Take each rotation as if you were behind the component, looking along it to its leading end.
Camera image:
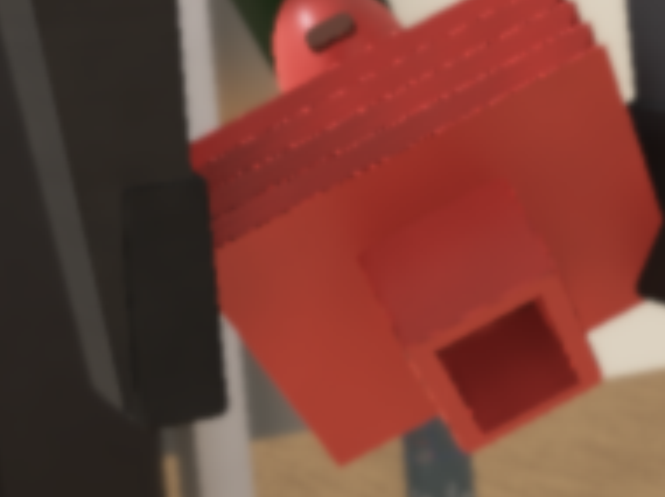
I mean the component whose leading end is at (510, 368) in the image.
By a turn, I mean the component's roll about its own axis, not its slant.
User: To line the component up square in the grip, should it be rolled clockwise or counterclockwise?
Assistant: counterclockwise

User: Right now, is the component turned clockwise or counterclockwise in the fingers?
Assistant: clockwise

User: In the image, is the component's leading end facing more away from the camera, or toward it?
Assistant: toward
